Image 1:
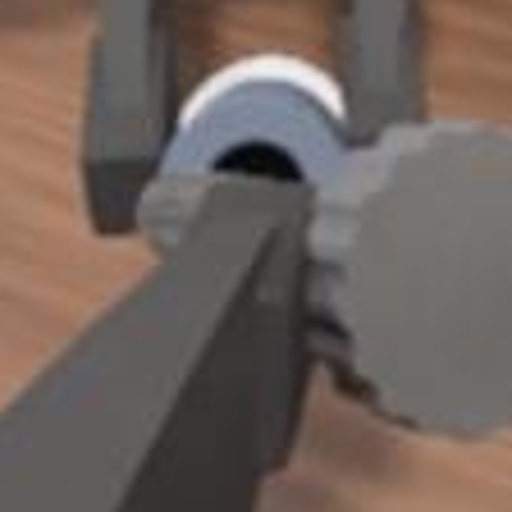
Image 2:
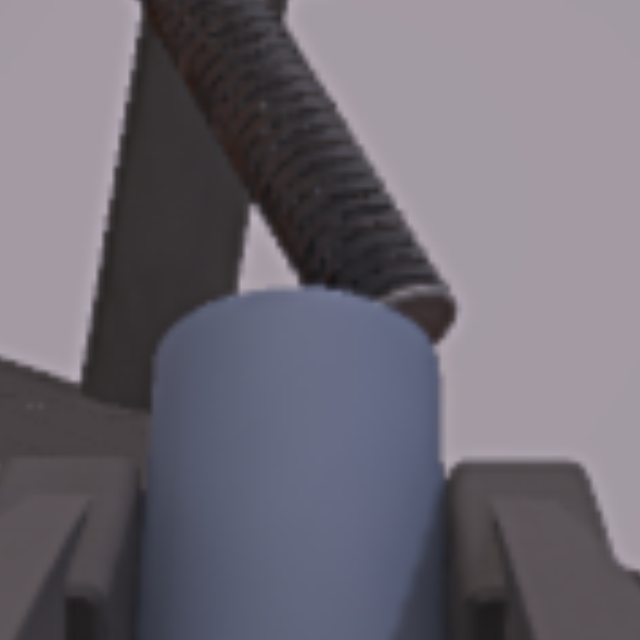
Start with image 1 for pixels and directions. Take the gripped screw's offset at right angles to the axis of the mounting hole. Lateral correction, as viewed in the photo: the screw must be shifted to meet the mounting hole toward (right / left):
Right
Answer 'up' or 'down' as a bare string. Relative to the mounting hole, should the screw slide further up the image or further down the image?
up
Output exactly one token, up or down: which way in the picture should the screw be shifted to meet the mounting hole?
up
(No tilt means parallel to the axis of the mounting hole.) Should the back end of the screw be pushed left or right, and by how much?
Left, 25°
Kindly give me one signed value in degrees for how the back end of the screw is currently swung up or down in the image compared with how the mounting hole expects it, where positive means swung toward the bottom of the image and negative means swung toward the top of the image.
-2°
